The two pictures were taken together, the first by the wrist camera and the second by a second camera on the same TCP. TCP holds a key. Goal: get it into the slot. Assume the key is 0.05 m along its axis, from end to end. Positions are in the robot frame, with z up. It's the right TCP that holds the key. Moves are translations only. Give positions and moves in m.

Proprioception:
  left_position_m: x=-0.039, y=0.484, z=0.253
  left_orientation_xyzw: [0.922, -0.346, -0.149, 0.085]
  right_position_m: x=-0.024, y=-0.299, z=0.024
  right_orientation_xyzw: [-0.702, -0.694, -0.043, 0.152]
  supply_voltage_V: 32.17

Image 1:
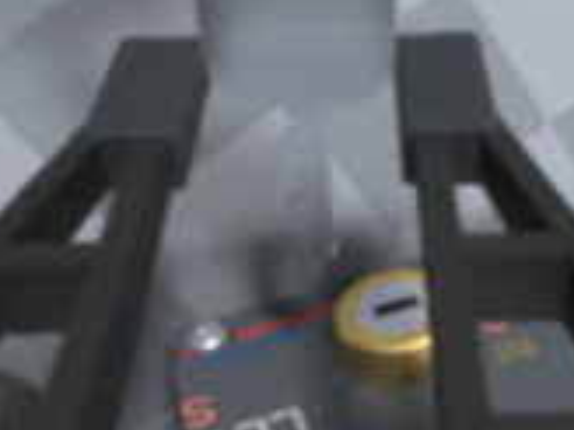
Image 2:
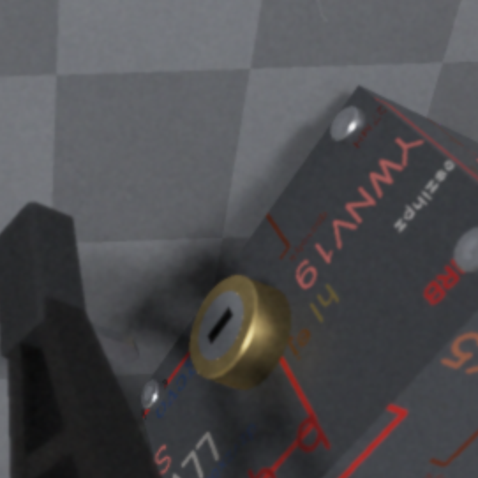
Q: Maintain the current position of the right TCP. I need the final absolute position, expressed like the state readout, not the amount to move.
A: x=-0.024, y=-0.299, z=0.024
